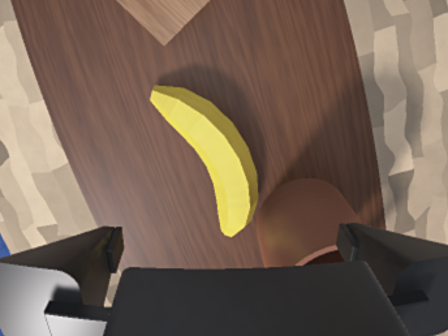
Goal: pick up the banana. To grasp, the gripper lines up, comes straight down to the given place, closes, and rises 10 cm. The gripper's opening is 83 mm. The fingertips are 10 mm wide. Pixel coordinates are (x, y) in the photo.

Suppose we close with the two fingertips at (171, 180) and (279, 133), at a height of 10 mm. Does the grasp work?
Yes.
